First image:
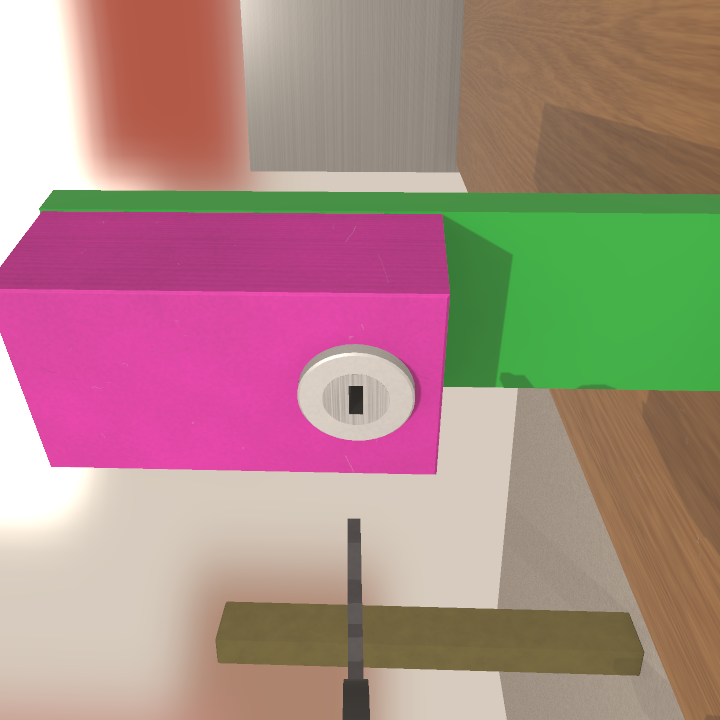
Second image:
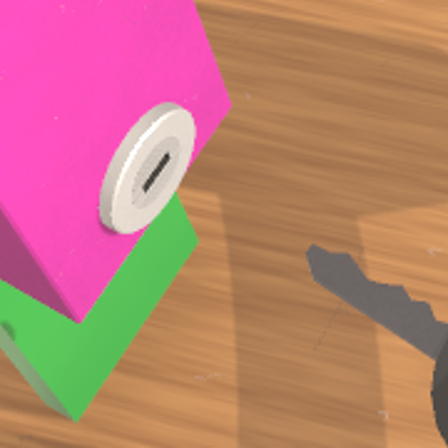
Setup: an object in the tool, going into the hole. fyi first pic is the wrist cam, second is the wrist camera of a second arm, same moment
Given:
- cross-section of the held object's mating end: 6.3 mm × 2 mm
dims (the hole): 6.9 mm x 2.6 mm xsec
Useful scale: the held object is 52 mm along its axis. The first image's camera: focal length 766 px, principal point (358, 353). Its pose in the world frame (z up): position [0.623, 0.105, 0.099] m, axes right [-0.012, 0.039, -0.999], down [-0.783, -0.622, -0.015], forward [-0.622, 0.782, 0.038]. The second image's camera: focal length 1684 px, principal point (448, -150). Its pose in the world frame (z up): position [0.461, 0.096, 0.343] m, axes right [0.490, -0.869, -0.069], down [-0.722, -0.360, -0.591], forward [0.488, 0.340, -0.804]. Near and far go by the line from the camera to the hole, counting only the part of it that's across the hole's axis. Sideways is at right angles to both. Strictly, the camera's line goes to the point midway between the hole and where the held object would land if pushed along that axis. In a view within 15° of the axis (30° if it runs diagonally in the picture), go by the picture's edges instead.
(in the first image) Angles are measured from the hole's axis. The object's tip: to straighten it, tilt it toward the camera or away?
Away, by 4°.
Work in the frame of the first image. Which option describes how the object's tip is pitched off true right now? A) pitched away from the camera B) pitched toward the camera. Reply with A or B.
B
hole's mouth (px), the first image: (355, 400)
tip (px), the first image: (353, 522)
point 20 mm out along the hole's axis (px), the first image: (350, 484)
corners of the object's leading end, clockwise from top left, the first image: (347, 518), (360, 518), (360, 525), (347, 525)
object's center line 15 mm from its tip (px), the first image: (355, 614)
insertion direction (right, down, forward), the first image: [0.04, -0.62, 0.78]
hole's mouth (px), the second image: (156, 172)
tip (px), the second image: (309, 250)
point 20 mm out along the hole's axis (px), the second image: (262, 228)
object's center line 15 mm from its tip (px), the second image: (390, 304)
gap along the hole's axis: 28.0 mm
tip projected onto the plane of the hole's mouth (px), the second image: (159, 171)
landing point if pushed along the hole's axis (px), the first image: (360, 398)
